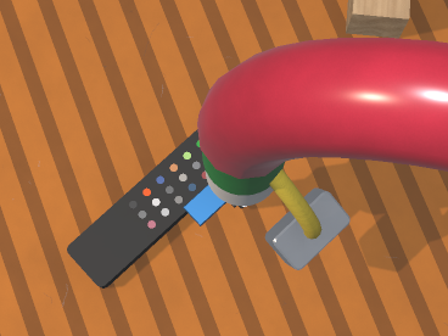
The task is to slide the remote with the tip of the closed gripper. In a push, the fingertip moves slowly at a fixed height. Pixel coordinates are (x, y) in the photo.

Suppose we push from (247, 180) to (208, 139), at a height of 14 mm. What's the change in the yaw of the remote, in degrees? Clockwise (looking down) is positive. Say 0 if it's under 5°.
-21
